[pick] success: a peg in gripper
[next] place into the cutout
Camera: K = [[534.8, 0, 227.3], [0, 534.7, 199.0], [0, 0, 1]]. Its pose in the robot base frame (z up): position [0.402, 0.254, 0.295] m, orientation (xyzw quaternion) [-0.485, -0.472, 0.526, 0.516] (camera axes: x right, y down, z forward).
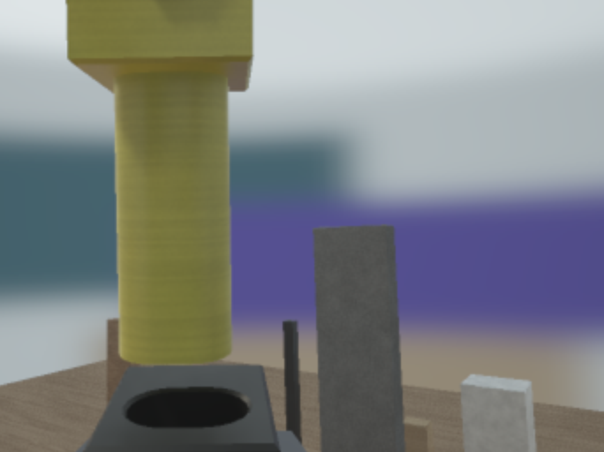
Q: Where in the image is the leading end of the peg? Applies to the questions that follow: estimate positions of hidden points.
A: (176, 350)

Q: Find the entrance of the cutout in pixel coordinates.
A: (187, 405)

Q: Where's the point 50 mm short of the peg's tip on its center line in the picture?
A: (172, 137)

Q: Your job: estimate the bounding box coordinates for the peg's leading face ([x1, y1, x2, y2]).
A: [120, 338, 231, 364]

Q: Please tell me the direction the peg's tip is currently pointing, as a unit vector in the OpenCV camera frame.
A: [0.01, 1.00, 0.03]

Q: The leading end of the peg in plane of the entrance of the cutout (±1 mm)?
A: no

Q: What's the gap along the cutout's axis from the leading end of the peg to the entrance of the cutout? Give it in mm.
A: 12.0 mm

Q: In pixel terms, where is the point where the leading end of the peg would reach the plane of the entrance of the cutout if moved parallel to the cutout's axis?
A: (177, 401)

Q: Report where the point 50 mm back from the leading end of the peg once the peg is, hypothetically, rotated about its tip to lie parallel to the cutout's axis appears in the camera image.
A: (172, 137)

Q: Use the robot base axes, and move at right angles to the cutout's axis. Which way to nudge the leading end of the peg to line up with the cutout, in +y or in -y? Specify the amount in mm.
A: +y, 2.7 mm

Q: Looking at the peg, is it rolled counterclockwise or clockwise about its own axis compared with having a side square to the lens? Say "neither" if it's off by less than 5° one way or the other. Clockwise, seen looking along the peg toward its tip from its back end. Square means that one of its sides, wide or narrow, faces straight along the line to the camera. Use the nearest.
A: clockwise

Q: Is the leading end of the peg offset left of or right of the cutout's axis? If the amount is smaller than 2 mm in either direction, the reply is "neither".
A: left

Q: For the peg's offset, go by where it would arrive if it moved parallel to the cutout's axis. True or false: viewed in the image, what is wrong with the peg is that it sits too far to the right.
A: False

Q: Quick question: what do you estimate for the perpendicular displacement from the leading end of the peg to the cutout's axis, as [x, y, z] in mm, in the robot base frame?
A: [2.6, 2.7, -0.3]

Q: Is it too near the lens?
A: No

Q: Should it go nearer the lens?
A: Yes
